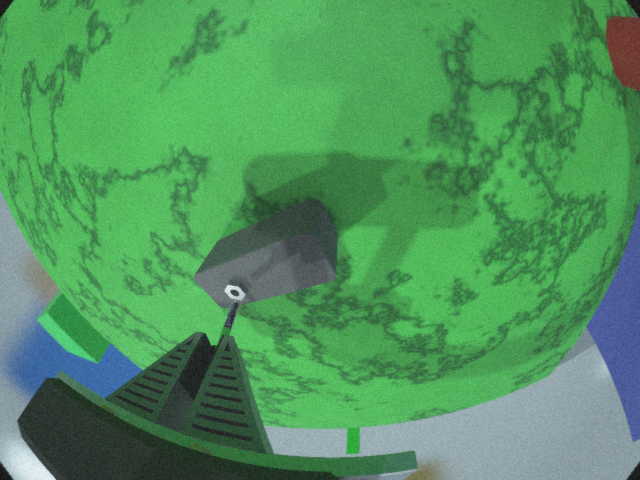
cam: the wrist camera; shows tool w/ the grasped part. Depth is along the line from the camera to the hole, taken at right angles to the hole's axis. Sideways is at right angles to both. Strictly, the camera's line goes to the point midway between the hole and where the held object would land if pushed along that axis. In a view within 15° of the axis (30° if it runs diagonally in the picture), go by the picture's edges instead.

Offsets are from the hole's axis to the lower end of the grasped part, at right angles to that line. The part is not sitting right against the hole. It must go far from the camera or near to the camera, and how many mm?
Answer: Far from the camera, by 1.4 mm.

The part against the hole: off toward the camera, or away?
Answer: toward the camera

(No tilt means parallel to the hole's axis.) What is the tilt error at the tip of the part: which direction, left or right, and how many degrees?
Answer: Left, 3°

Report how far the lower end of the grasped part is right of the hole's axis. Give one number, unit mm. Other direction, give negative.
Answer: 2.6

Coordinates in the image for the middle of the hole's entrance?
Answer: (234, 292)

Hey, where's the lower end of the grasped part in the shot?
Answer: (236, 303)

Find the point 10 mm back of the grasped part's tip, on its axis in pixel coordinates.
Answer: (229, 320)

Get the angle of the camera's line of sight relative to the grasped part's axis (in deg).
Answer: 59

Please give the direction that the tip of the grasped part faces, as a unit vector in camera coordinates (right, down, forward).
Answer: [0.07, -0.63, 0.77]

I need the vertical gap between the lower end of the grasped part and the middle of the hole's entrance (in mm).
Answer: 6.3

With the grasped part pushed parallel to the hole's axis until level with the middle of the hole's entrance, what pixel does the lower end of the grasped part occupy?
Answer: (240, 293)

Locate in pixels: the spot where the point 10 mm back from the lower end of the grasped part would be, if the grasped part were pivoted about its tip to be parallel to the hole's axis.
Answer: (229, 319)
